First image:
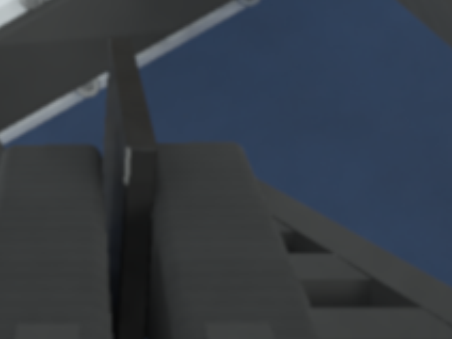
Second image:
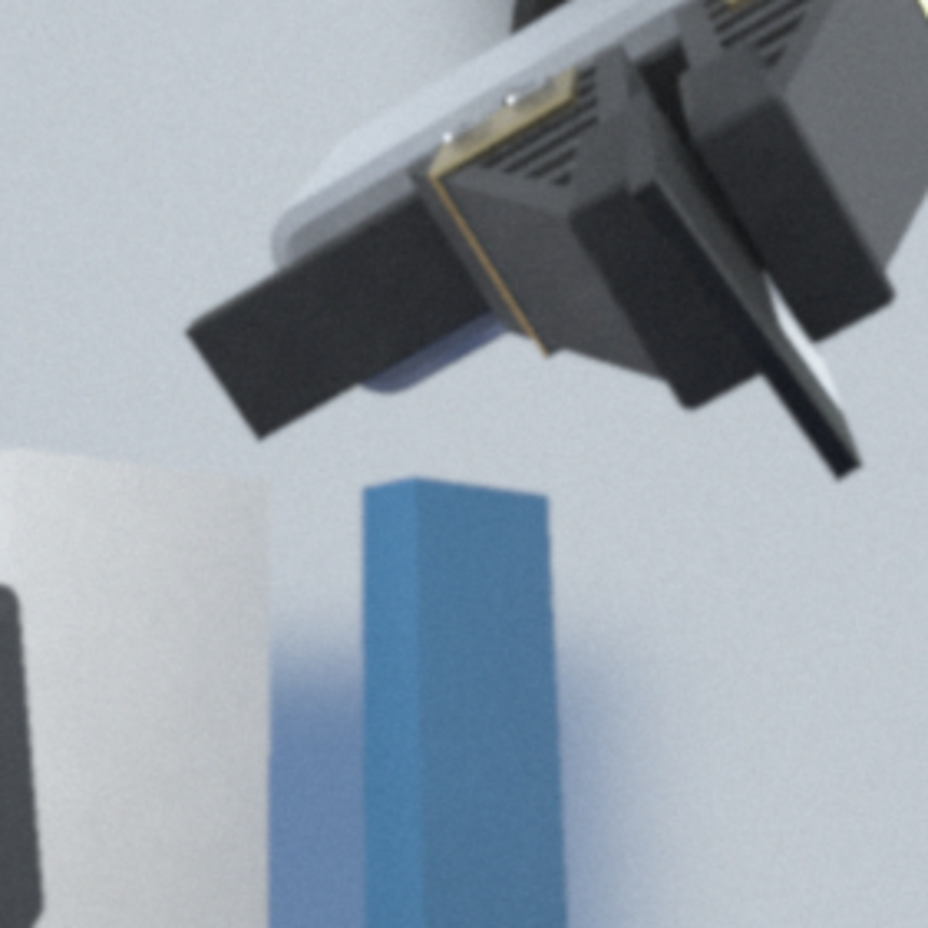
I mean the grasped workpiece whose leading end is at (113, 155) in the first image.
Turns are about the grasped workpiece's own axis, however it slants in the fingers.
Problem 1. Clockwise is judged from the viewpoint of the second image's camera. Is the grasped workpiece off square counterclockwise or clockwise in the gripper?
counterclockwise
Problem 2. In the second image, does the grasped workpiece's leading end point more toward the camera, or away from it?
toward
